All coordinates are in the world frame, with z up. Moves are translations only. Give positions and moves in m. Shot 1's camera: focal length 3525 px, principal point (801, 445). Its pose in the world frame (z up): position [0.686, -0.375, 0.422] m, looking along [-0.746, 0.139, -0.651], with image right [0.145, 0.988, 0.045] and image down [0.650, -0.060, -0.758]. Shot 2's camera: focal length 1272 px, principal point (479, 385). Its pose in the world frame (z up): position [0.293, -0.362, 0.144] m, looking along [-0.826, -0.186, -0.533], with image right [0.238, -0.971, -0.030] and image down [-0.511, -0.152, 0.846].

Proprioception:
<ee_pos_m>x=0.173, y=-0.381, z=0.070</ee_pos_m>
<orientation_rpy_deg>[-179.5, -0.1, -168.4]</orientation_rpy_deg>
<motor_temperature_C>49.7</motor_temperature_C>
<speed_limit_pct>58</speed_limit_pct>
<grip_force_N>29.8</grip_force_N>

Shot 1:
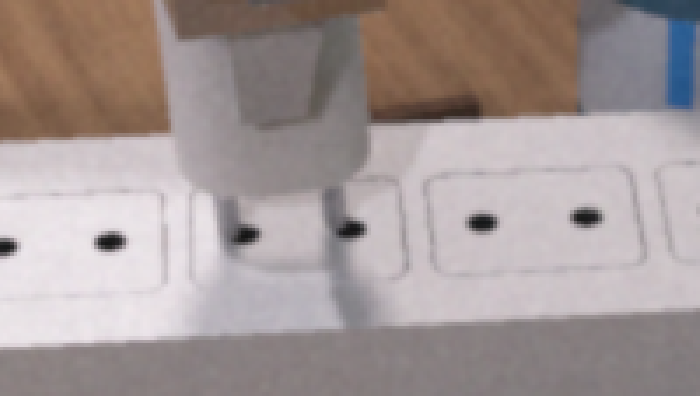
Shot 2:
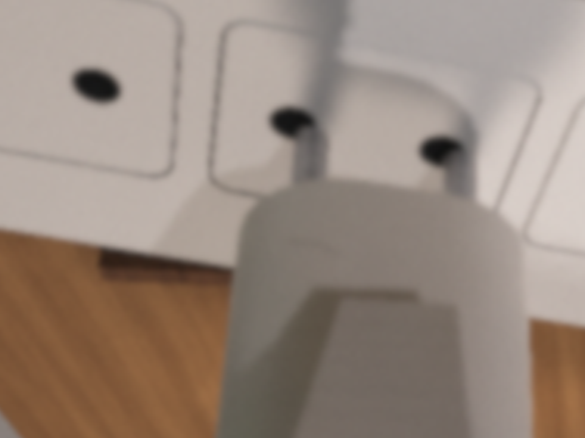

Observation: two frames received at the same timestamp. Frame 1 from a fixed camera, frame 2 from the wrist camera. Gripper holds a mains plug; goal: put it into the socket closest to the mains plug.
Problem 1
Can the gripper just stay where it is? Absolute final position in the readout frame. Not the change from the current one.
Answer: x=0.173, y=-0.381, z=0.070
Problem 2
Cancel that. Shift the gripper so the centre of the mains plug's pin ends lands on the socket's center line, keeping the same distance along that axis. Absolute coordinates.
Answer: x=0.173, y=-0.378, z=0.070
